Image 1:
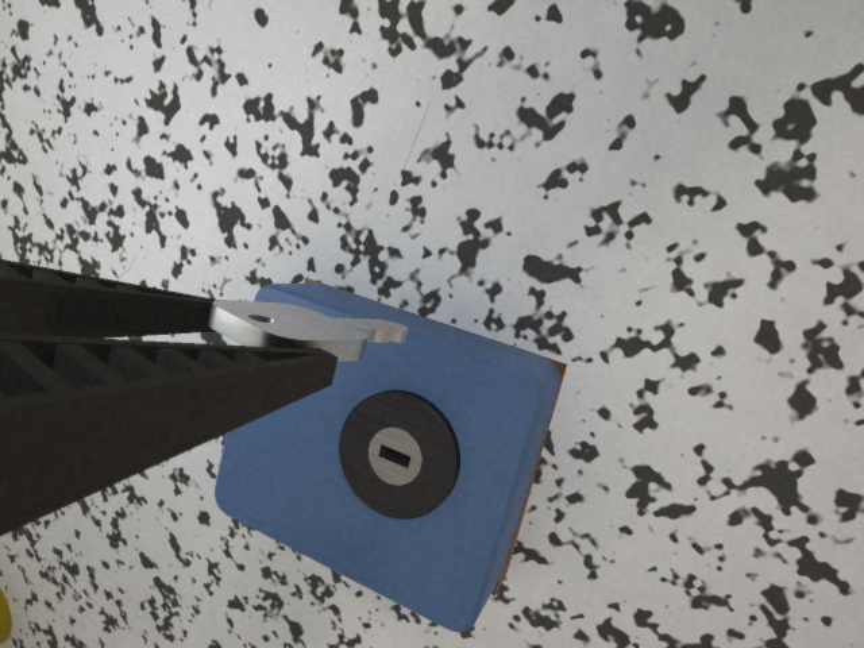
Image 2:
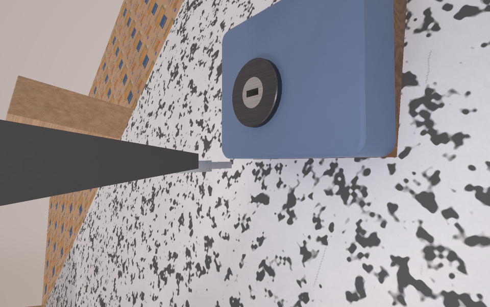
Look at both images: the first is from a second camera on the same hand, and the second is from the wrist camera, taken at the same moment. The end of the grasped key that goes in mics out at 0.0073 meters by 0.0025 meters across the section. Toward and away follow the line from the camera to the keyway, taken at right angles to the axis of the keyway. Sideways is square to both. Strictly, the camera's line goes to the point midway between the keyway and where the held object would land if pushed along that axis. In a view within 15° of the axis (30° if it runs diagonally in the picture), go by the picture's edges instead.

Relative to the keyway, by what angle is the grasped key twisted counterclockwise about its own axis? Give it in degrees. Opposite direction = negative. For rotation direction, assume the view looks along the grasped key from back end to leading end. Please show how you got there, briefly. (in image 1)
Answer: Across its leading end, its midline runs from (400, 337) to (403, 325)
Matched to the keyway, that would run from (400, 337) to (403, 325)
So it's rolled about 0°
Answer: 0

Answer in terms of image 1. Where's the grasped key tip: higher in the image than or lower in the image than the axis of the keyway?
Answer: Higher

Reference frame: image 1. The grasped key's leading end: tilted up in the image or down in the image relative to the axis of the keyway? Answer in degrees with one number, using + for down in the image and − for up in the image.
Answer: 10

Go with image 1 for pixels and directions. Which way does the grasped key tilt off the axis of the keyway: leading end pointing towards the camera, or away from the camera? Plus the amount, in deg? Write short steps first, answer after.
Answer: Leading end at (402, 331)
30 mm back along its center line: (282, 330)
If it were straight, that would be at (319, 348)
The difference has a component of 30.7 px away from the camera
At about 5.59 px/mm, that's 30.7 / 5.59 = 5.5 mm
Its back end leans asin(5.5 / 30) = 11° that way, so its leading end points towards the camera
Answer: Towards, 11°

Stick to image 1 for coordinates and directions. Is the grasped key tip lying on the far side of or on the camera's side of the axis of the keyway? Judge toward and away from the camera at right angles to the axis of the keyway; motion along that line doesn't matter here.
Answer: Camera's side

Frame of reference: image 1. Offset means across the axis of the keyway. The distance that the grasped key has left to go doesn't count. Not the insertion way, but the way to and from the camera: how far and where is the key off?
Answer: 20.1 mm too close to the camera
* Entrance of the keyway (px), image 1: (394, 456)
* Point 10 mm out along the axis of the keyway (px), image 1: (374, 469)
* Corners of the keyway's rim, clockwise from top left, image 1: (381, 444), (411, 456), (408, 468), (378, 455)
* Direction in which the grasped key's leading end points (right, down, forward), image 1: [0.58, 0.02, 0.81]
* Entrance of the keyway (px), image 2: (252, 92)
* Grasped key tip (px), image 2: (229, 164)
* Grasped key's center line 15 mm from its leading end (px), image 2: (202, 165)
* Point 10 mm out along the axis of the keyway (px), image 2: (233, 88)
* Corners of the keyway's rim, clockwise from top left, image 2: (246, 91), (258, 87), (258, 94), (246, 97)
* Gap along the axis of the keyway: 12.8 mm
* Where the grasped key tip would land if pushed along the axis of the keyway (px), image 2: (253, 164)
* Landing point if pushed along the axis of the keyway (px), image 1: (426, 326)
